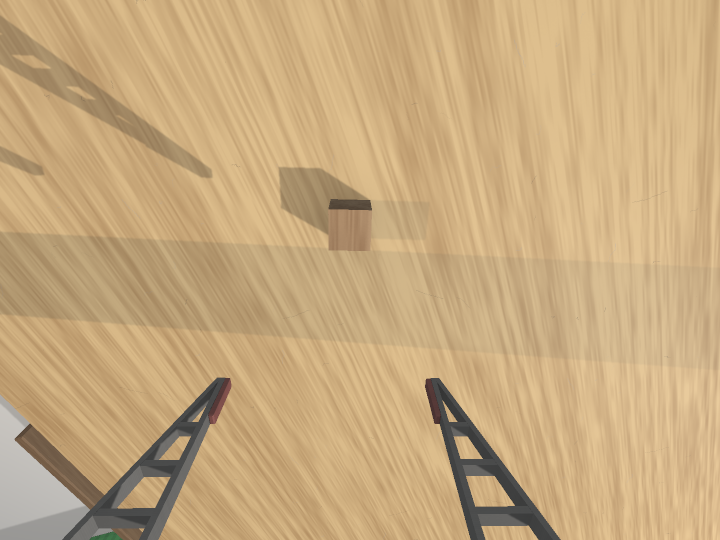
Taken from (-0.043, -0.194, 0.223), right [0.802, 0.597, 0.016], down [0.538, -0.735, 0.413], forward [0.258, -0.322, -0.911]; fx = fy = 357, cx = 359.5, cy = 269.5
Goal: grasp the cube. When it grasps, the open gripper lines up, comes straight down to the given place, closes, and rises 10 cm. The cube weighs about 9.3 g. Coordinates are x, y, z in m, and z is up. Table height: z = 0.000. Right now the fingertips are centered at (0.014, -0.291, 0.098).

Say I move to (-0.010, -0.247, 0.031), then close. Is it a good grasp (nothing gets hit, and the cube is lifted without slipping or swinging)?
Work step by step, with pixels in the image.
Open fingertips: (267, 229) and (422, 231)
Their height above the table: 0.031 m
Way in: clear.
Between the pads: nothing. They close 0.007 m short of it.
Answer: No

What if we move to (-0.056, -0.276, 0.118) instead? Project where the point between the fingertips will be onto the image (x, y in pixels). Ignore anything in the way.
(176, 303)

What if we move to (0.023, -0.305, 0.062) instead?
(331, 362)

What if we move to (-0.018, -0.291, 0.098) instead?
(266, 347)

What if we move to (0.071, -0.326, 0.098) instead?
(381, 474)
